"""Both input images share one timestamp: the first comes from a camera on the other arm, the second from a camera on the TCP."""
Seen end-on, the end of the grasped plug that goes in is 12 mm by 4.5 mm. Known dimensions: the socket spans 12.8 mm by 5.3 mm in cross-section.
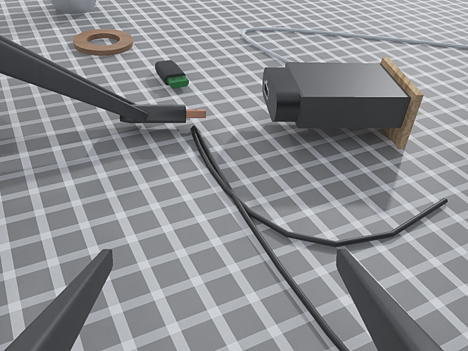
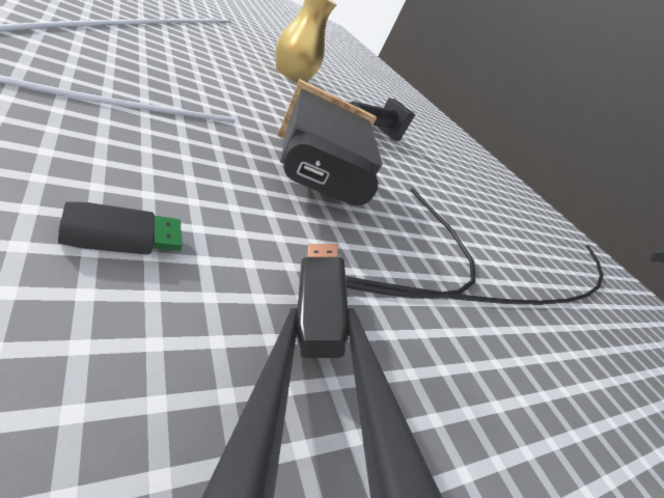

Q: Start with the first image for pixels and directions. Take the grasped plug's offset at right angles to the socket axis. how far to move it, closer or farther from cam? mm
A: farther, 3.7 mm
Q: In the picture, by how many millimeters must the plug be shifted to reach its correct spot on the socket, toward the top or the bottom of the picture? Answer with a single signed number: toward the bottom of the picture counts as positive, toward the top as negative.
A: -14.6 mm
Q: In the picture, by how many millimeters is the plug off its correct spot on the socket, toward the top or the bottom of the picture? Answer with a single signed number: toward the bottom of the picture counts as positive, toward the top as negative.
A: +14.6 mm
